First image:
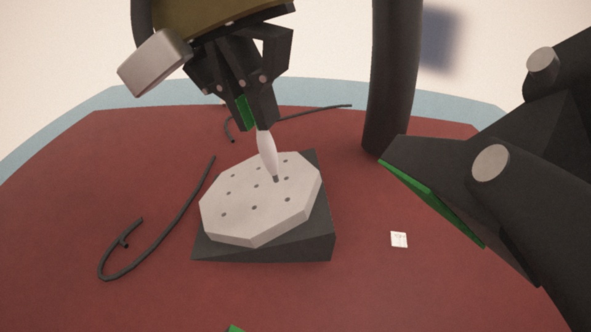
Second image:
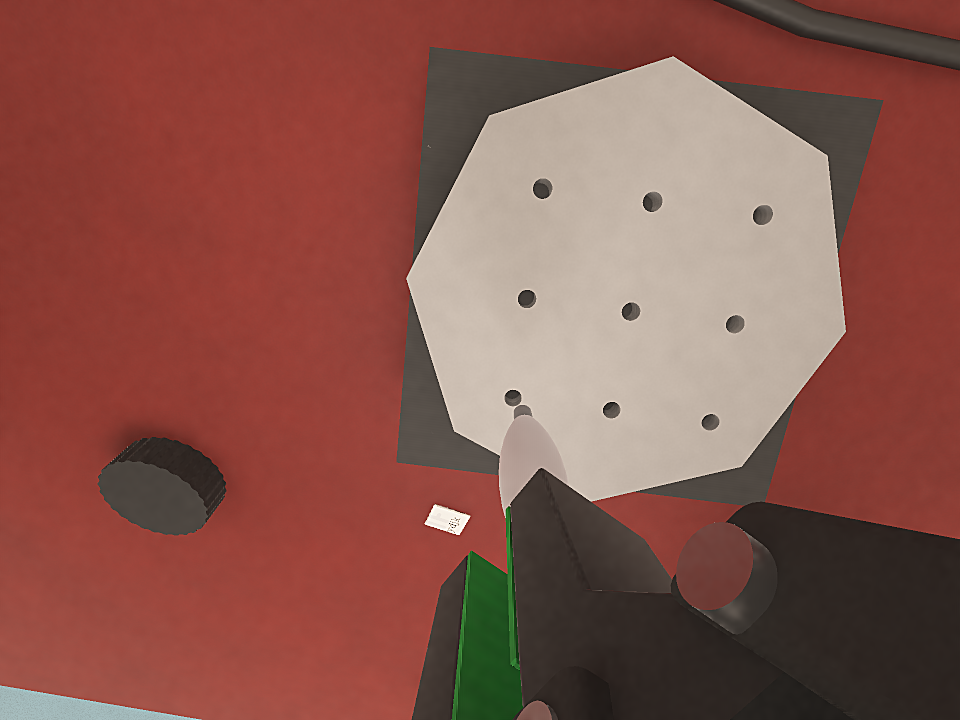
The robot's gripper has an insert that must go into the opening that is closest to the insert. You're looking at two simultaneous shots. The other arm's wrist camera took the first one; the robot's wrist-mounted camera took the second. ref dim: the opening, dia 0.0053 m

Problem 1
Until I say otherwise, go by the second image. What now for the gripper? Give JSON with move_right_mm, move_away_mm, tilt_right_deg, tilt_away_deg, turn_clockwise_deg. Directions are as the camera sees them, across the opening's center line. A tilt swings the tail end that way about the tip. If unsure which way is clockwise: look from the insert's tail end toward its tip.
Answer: {"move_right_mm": -1.9, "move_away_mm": 2.5, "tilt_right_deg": 1, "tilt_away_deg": -5, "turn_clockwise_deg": 0}
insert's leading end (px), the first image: (276, 181)
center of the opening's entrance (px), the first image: (287, 199)
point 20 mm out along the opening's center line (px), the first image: (280, 181)
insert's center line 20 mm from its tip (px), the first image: (270, 160)
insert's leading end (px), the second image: (522, 412)
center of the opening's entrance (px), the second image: (513, 398)
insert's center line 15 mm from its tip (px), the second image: (526, 441)
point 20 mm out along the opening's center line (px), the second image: (516, 421)
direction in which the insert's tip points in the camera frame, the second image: [0.03, -0.31, 0.95]
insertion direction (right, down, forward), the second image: [0.03, -0.22, 0.97]
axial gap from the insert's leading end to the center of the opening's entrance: 21 mm
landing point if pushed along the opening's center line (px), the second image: (518, 389)
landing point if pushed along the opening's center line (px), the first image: (284, 199)
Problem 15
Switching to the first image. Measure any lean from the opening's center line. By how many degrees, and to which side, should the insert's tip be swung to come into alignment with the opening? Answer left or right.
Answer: 5 degrees, right
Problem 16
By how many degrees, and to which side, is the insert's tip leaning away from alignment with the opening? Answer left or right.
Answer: 5 degrees, left
